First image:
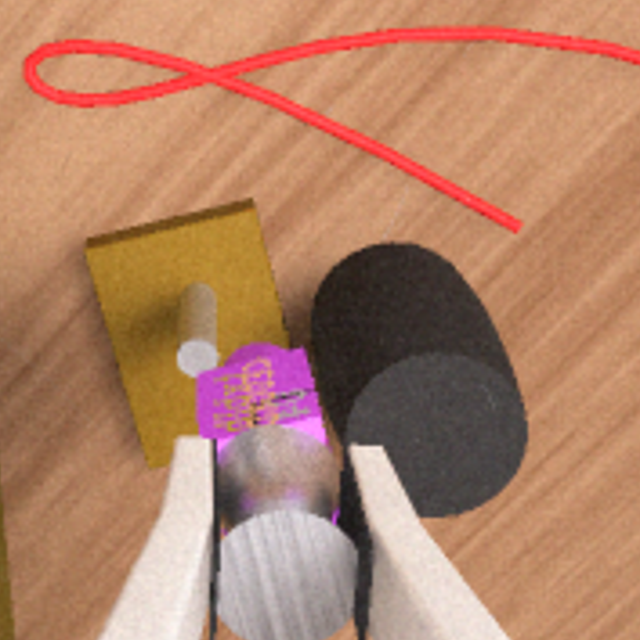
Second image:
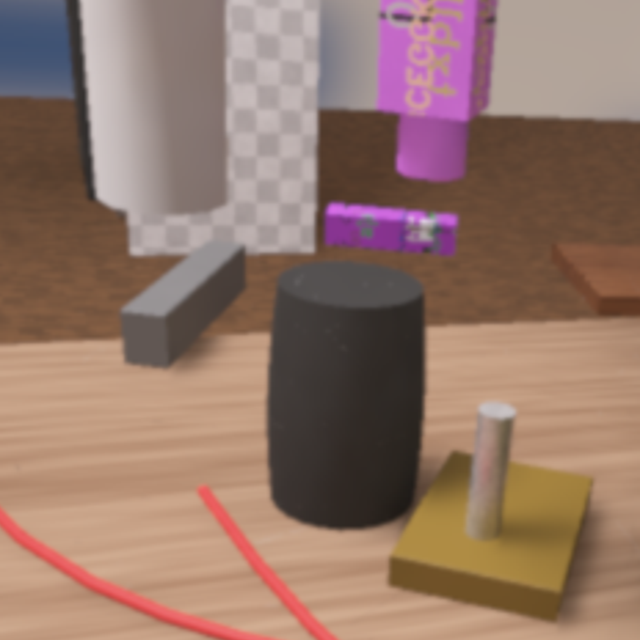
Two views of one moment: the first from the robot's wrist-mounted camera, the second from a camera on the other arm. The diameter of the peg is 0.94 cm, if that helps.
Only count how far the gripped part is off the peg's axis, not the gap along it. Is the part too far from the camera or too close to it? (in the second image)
Too close to the camera, by 15.7 mm.
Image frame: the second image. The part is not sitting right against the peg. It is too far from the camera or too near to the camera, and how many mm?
Too near to the camera, by 15.7 mm.
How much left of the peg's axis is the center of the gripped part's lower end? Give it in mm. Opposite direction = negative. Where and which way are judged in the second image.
20.2
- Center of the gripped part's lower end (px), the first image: (259, 378)
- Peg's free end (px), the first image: (197, 358)
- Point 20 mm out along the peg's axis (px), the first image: (197, 397)
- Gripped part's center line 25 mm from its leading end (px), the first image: (268, 444)
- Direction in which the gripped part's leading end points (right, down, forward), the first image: [0.01, -0.22, 0.97]
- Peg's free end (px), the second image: (497, 410)
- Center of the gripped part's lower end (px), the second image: (430, 173)
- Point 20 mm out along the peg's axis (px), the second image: (506, 335)
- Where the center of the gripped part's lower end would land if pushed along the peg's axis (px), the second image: (411, 429)
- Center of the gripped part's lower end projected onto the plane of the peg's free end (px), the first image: (247, 262)
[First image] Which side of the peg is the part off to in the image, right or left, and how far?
Right, 12.2 mm
